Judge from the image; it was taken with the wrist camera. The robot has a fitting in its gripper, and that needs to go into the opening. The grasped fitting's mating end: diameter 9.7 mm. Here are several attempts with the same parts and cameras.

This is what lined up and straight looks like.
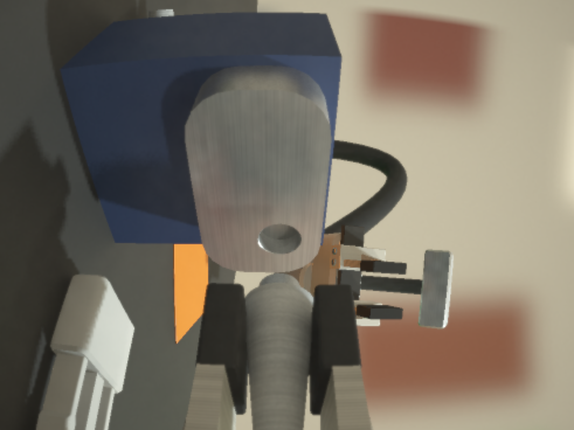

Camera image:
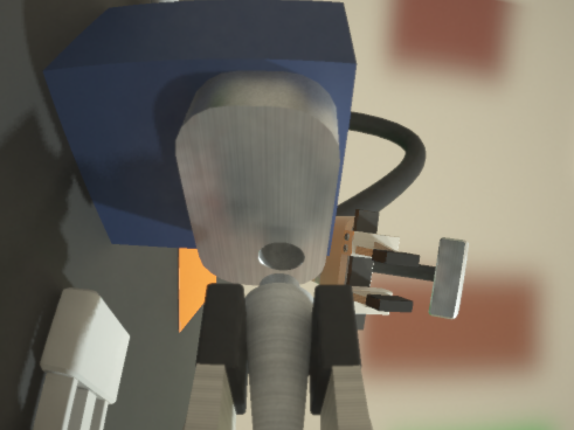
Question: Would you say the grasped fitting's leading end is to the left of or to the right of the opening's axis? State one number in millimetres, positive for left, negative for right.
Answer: 0
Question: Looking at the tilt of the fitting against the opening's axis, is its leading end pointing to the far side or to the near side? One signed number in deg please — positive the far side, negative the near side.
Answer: +5
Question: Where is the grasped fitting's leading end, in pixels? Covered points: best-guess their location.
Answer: (279, 285)
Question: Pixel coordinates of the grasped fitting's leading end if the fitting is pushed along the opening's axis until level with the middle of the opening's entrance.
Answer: (281, 261)

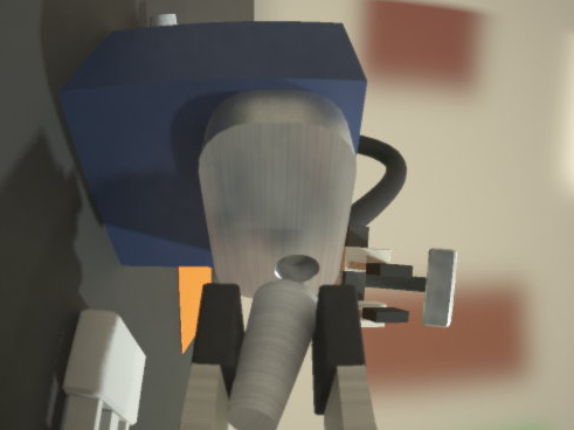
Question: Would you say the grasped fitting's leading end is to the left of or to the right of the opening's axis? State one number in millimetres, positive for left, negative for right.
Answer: +2
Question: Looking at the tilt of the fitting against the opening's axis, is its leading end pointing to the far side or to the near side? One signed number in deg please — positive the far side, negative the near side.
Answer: +17
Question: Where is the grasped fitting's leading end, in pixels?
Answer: (290, 293)
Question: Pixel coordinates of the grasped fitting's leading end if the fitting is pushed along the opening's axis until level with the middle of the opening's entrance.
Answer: (290, 269)

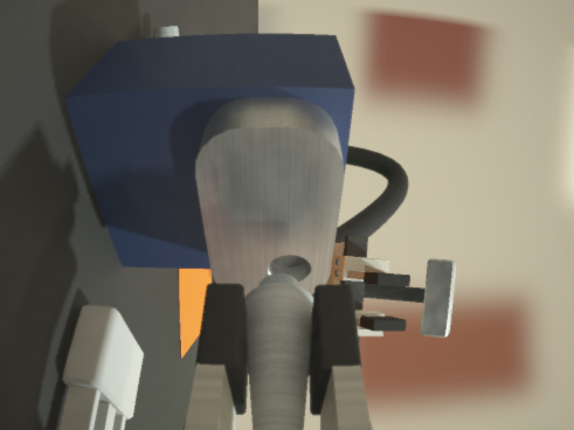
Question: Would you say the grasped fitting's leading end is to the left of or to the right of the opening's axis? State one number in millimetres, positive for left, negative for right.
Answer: +3
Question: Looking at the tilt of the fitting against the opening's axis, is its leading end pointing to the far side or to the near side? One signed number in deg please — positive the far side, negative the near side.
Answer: 0
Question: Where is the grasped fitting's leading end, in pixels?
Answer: (279, 285)
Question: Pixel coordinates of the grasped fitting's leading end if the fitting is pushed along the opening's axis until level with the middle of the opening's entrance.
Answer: (279, 255)

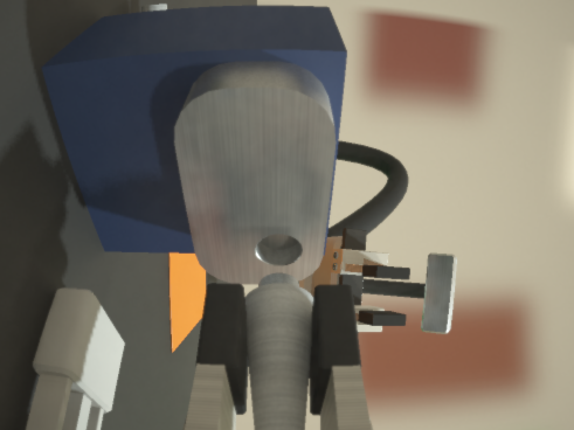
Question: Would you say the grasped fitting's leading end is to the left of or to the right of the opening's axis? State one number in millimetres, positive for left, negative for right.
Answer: 0
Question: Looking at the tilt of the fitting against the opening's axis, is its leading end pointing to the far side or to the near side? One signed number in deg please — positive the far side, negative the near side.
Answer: -2
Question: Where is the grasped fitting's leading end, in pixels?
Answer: (278, 284)
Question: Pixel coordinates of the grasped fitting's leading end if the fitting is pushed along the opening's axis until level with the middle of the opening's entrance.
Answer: (279, 260)
